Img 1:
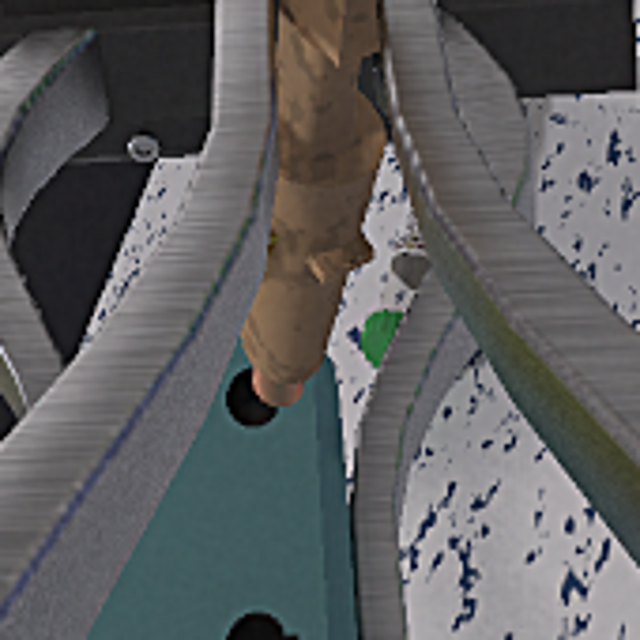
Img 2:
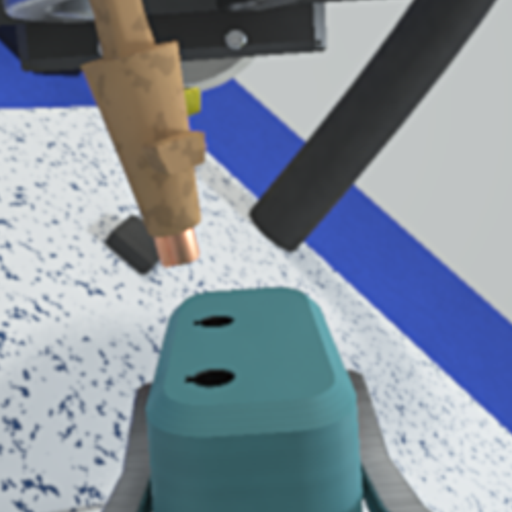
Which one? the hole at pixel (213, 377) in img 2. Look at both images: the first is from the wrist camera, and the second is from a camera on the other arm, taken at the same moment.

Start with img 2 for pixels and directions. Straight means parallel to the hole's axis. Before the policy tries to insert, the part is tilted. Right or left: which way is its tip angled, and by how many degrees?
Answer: Right, 10 degrees

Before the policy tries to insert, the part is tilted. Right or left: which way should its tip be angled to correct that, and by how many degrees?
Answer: Left, 10 degrees

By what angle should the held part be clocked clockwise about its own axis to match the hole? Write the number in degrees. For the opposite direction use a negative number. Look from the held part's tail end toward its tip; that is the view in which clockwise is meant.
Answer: 31

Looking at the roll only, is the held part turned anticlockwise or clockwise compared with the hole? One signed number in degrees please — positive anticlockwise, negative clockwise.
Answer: 31

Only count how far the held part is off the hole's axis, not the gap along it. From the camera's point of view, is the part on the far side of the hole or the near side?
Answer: The far side

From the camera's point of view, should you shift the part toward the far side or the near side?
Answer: The near side

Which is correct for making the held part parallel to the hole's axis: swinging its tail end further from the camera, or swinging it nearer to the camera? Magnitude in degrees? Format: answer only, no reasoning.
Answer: further, 6 deg

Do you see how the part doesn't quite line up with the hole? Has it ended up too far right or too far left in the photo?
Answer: It's ended up too far left.

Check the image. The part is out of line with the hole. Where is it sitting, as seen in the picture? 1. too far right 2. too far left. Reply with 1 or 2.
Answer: 2
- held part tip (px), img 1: (278, 383)
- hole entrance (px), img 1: (253, 396)
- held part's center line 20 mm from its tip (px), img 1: (300, 203)
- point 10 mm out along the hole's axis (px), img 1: (245, 328)
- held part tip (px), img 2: (184, 259)
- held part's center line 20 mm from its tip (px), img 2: (145, 116)
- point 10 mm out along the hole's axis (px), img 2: (207, 298)
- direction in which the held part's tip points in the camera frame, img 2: [0.24, 0.96, 0.14]
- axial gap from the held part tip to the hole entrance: 13.2 mm
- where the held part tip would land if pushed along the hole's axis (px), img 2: (190, 356)
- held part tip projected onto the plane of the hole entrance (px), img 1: (288, 476)
